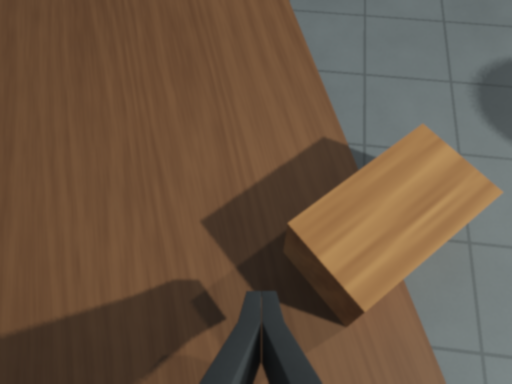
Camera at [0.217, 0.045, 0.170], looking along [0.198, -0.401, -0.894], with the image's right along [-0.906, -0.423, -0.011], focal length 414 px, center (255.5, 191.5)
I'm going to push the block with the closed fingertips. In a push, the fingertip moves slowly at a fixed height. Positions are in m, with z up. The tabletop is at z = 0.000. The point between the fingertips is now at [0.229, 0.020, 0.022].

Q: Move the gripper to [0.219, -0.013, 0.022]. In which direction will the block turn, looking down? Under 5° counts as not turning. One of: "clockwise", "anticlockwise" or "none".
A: clockwise

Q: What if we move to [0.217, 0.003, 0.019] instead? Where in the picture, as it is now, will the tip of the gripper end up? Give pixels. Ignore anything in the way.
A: [311, 282]
